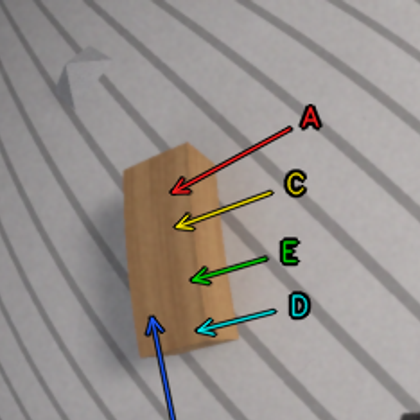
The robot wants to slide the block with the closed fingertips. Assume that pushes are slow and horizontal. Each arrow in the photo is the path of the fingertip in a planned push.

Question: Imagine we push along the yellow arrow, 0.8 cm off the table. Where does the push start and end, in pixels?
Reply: From (270, 192) to (176, 226)

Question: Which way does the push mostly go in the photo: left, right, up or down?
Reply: left

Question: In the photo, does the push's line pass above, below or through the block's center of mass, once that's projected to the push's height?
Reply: Above it

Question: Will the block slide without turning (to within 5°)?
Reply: No
